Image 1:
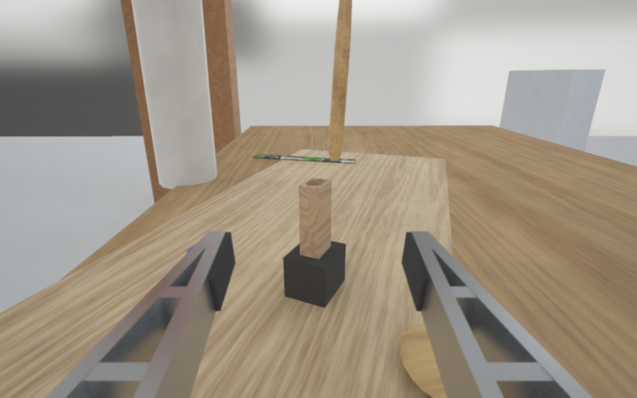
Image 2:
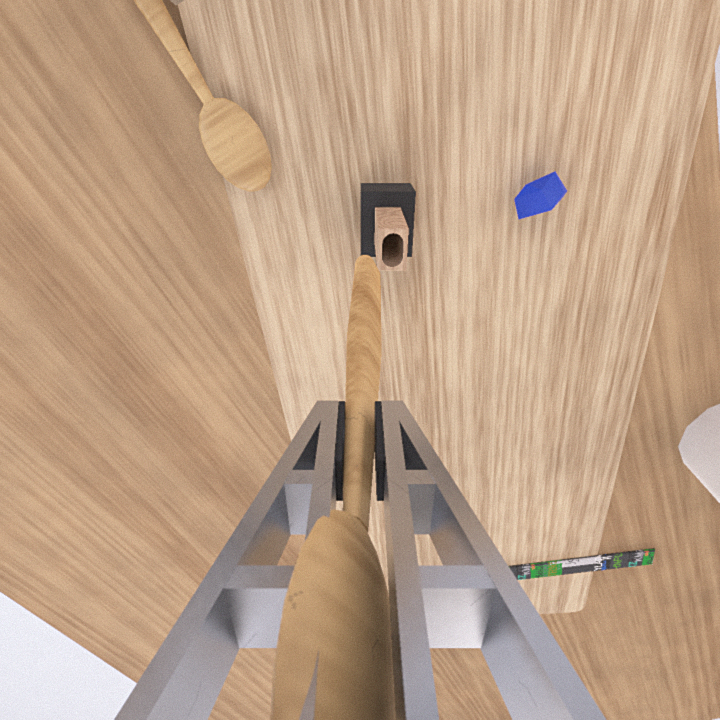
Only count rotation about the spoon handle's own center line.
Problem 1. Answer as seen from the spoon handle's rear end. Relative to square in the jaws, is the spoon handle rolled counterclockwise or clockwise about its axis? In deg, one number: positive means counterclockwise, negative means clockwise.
28
